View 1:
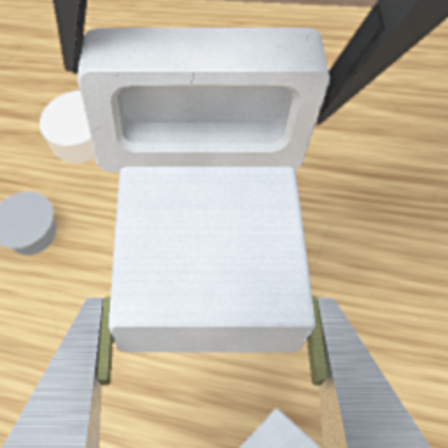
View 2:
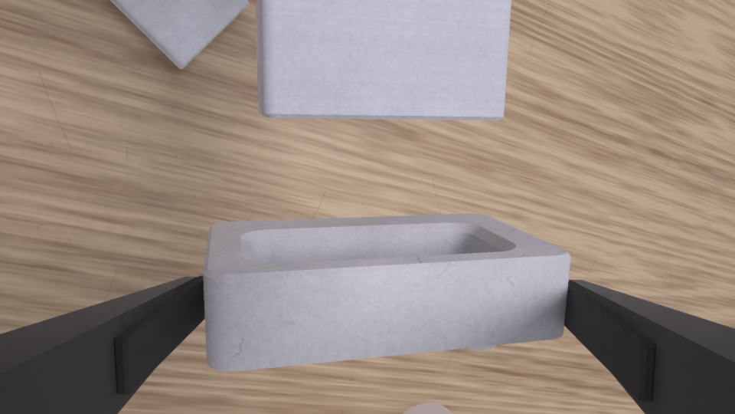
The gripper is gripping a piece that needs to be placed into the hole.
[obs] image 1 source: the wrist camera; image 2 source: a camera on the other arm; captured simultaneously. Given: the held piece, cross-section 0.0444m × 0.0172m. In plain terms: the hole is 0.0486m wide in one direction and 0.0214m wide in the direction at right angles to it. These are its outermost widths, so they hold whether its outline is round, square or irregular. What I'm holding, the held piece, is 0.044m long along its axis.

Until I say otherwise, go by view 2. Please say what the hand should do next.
It's lined up and straight, so push it straight in.
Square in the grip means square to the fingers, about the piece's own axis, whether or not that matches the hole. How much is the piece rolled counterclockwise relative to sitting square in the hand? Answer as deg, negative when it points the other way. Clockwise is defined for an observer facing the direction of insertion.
0.0
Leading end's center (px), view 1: (206, 187)
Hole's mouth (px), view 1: (204, 121)
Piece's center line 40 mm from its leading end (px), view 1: (210, 325)
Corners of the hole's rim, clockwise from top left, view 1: (115, 90), (296, 90), (282, 148), (123, 148)
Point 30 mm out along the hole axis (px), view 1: (206, 206)
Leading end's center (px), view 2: (379, 117)
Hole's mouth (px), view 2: (376, 239)
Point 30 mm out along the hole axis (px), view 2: (380, 84)
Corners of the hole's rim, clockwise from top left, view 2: (248, 232), (467, 223), (514, 248), (253, 261)
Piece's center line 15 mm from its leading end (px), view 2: (381, 35)
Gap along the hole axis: 24 mm
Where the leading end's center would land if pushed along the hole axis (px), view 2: (376, 239)
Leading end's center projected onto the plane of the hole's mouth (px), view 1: (204, 121)
